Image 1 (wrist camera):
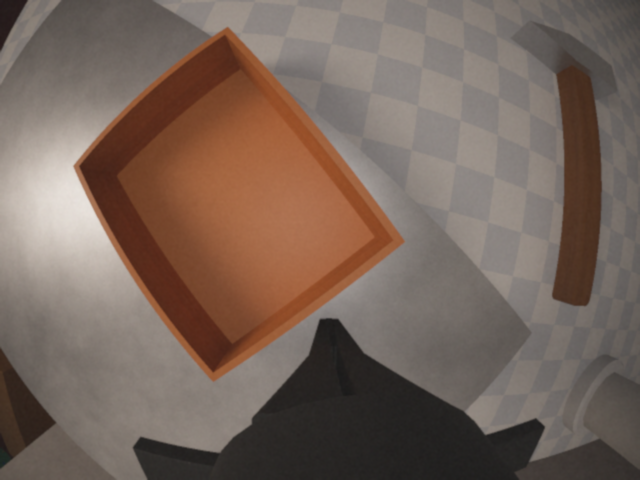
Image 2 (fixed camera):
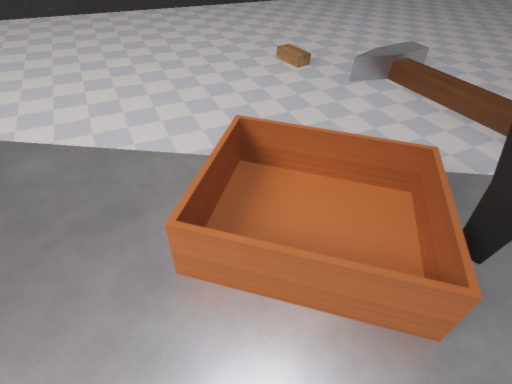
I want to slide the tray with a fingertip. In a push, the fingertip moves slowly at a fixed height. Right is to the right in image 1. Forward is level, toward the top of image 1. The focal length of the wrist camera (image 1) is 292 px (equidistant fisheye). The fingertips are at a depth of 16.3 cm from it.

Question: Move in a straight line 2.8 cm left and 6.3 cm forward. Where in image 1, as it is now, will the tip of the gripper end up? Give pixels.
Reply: [277, 221]

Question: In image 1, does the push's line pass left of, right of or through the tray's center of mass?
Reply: Right of it

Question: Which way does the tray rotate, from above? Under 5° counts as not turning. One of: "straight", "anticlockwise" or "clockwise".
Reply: anticlockwise

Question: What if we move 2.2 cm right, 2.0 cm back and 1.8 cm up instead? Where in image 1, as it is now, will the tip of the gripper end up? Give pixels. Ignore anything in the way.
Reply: [370, 373]

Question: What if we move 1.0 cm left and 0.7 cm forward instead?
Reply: [310, 318]
